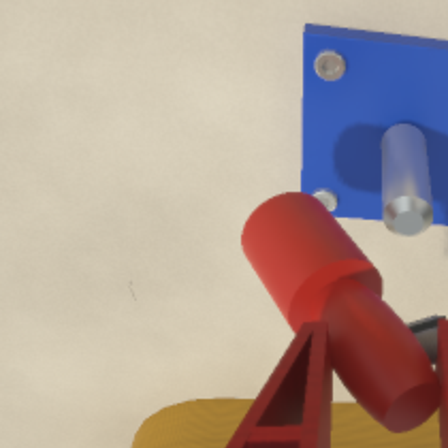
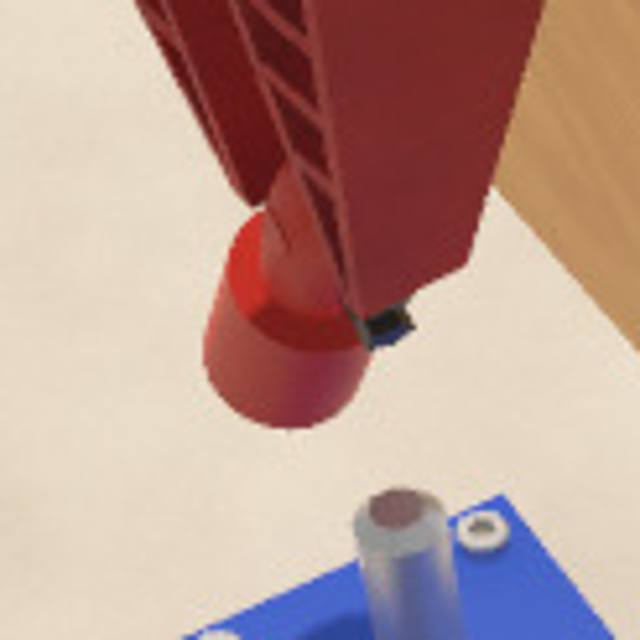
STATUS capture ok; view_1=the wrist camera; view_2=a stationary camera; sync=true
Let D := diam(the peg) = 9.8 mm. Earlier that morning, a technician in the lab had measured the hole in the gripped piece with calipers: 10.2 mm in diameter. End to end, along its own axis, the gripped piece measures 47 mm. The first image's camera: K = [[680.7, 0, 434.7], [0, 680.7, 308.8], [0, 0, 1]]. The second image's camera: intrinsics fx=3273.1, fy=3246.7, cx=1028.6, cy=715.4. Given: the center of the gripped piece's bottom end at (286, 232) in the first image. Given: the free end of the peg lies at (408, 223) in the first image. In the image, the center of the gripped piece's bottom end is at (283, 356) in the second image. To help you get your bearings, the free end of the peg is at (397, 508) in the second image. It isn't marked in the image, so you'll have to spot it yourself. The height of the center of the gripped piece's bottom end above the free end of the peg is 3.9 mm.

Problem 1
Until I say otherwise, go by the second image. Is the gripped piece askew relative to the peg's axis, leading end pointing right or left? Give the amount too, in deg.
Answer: 12 degrees left

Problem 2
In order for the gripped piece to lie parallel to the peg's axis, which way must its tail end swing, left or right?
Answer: Left

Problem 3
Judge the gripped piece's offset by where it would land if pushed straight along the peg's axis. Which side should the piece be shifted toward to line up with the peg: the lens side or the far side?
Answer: the lens side

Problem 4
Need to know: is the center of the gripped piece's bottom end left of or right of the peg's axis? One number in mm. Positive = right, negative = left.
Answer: -8.4

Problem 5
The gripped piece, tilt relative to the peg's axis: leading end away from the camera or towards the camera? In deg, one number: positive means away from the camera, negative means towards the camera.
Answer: +25

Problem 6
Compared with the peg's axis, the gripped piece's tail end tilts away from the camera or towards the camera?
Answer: Towards
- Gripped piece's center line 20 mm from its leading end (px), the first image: (332, 296)
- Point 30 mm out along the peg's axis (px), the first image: (416, 338)
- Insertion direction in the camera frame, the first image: [-0.07, -0.70, 0.71]
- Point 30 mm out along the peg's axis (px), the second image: (358, 304)
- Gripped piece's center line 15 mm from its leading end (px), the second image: (303, 301)
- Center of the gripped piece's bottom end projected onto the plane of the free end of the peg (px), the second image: (289, 382)
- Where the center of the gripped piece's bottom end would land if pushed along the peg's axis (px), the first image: (287, 219)
